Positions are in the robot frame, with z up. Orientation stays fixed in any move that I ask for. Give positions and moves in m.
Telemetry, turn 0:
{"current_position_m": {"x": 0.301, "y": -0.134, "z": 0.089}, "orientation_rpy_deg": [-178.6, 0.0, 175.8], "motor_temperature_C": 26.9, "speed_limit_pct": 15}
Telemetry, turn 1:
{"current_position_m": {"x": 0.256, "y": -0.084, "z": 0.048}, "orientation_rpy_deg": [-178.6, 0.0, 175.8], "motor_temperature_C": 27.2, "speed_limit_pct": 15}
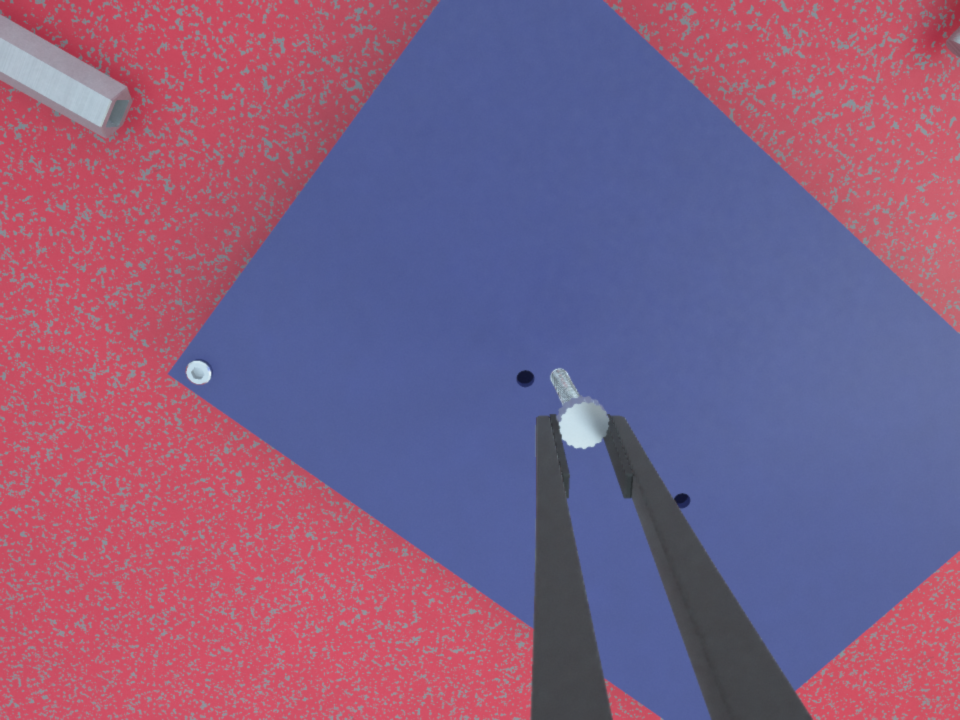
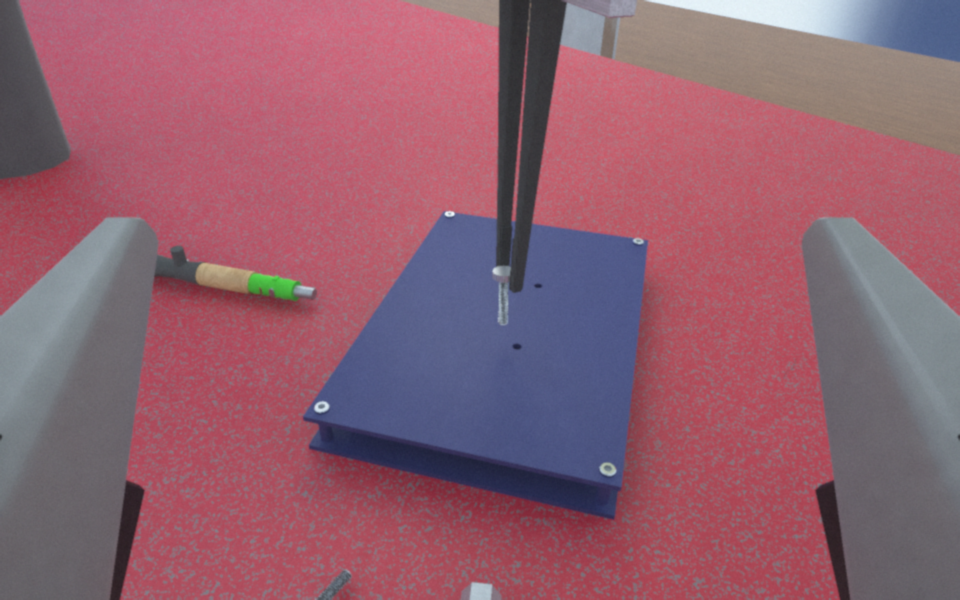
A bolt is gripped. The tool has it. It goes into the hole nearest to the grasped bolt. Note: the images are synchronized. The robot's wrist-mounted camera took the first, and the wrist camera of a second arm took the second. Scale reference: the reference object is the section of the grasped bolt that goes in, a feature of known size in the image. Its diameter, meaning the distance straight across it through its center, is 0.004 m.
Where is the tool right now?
{"x": 0.256, "y": -0.084, "z": 0.048}

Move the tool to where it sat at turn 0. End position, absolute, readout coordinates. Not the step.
{"x": 0.301, "y": -0.134, "z": 0.089}
